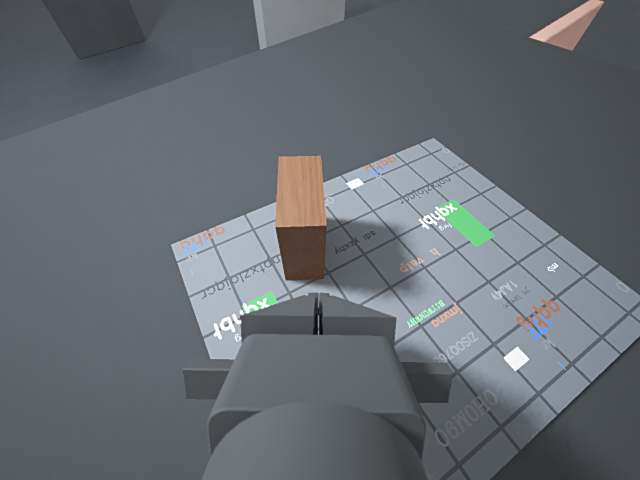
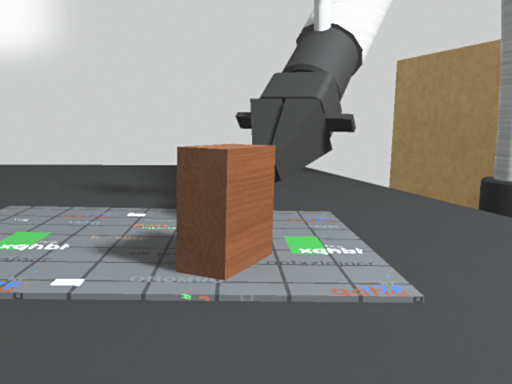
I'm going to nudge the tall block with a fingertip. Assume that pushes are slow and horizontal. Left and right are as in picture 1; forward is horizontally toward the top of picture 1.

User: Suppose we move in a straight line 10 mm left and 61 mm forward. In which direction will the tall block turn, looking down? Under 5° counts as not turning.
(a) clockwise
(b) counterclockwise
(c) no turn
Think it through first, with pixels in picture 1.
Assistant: The push goes from [318, 308] to [303, 222].
In picture 1, it goes mostly up.
The center of mass is at [302, 220]. Projected to the push's height, it's at [301, 209].
The push's line passes through the center of mass.
Pushing up, through the center of mass, slides it with almost no turn.
Answer: c
